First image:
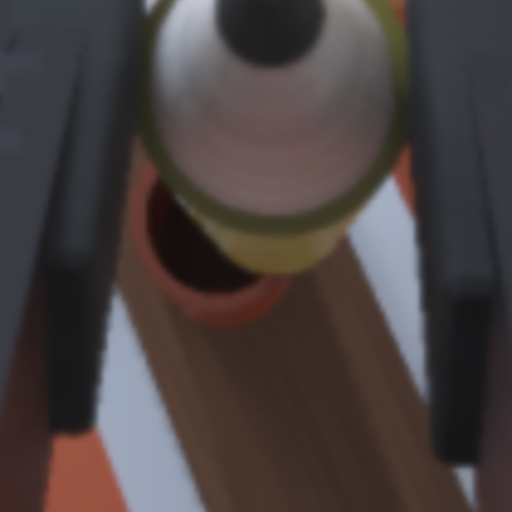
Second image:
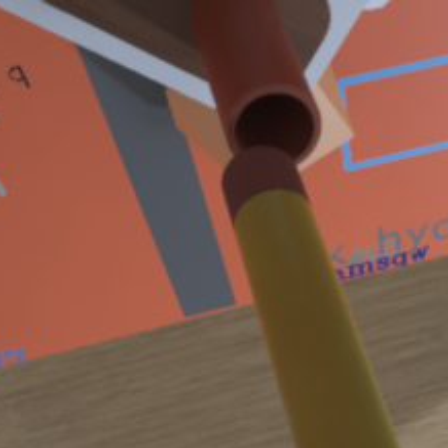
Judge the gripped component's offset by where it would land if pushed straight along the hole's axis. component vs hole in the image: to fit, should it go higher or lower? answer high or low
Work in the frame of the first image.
low
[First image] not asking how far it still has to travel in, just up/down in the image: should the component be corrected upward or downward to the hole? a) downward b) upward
a
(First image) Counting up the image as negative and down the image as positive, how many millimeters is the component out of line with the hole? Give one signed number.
-1.2 mm
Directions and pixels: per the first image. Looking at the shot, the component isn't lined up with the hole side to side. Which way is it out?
Right
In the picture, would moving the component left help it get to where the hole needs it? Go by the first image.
Yes
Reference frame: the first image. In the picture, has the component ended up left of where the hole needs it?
No
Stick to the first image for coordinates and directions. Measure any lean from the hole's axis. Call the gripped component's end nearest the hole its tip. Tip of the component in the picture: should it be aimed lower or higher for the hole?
lower
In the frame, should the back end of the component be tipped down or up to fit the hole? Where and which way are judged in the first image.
up
